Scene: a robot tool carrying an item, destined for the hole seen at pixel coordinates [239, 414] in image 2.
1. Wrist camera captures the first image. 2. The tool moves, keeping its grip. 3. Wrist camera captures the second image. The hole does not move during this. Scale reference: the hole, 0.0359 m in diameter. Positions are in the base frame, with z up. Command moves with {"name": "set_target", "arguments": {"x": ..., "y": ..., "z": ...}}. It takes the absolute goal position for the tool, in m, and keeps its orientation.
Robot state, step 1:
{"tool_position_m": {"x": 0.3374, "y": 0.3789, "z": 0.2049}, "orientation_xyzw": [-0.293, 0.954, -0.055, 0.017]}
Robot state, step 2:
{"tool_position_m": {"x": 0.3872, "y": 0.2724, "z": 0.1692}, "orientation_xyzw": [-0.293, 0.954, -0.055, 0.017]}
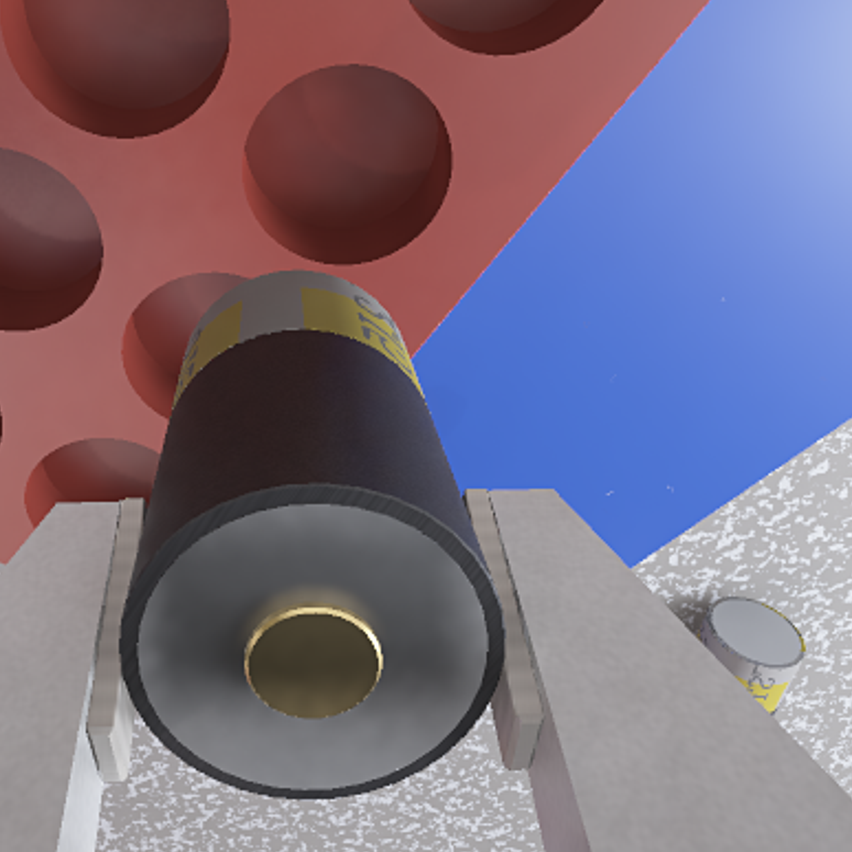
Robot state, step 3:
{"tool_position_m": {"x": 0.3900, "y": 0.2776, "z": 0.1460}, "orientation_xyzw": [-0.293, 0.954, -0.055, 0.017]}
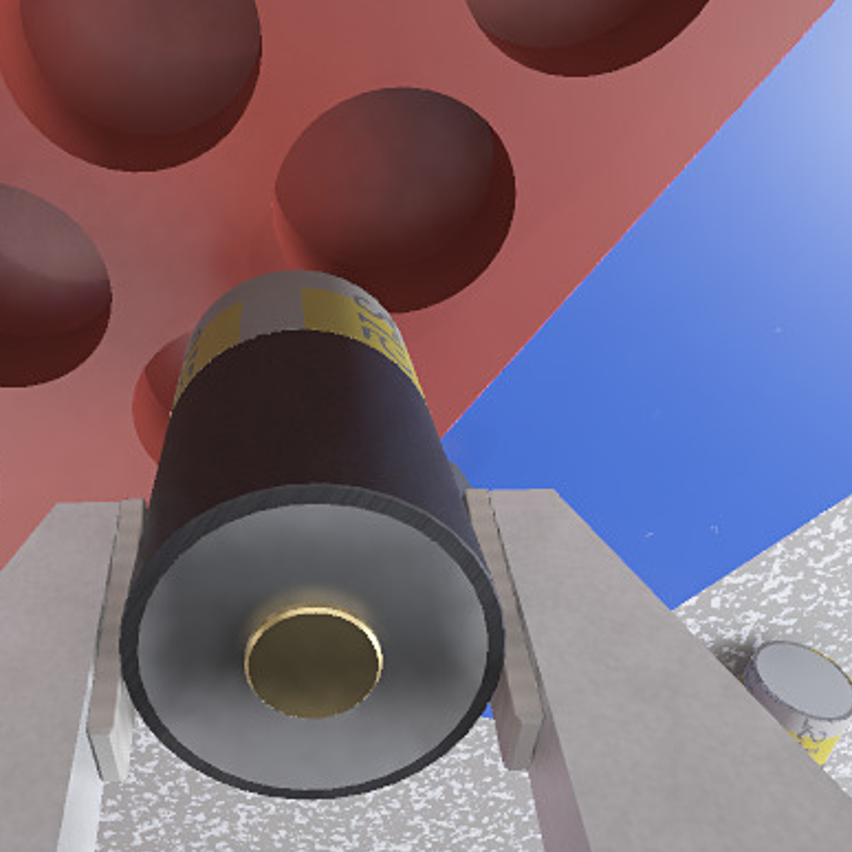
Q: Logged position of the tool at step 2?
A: {"x": 0.3872, "y": 0.2724, "z": 0.1692}
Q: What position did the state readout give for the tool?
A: {"x": 0.3900, "y": 0.2776, "z": 0.1460}
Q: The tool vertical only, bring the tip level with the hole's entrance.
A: {"name": "set_target", "arguments": {"x": 0.3900, "y": 0.2776, "z": 0.1319}}
